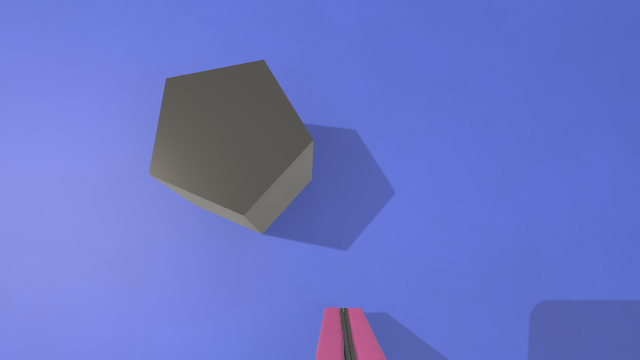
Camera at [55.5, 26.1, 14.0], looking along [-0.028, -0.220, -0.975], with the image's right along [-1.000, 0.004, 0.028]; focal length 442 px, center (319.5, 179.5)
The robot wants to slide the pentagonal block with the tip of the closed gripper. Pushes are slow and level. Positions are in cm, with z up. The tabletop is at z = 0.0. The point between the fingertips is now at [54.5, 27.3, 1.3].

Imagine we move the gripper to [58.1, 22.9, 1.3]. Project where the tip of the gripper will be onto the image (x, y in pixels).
[219, 171]

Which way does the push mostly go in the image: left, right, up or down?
up

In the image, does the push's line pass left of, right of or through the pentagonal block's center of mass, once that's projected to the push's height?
Left of it

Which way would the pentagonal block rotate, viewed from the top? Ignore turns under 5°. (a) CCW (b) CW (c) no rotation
b

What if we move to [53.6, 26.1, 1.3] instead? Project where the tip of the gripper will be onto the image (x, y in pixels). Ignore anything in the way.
[373, 279]
